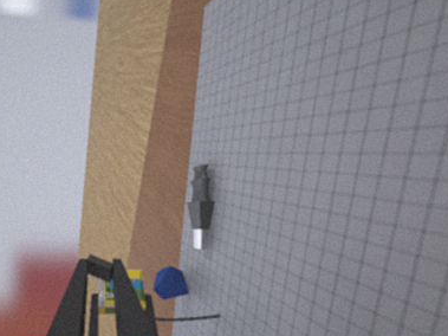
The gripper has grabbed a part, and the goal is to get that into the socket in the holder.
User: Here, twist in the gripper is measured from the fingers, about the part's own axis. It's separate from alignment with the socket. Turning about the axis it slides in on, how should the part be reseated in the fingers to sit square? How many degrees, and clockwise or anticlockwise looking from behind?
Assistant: 24 degrees anticlockwise

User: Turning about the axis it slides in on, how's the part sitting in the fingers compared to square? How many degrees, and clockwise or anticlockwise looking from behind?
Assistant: 24 degrees clockwise

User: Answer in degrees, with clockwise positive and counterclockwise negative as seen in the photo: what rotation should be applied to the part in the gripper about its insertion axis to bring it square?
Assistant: -24°

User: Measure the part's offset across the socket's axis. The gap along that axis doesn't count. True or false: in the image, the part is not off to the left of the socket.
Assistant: False

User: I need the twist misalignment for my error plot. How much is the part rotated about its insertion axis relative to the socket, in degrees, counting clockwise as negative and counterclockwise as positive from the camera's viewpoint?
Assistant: -24°
